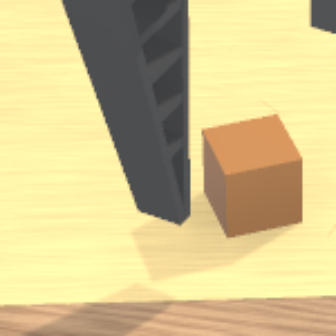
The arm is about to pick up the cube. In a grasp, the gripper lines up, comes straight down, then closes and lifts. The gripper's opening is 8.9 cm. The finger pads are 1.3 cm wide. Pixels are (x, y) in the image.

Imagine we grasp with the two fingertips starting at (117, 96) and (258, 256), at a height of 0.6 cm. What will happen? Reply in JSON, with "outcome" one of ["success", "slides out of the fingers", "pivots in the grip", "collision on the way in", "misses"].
{"outcome": "slides out of the fingers"}
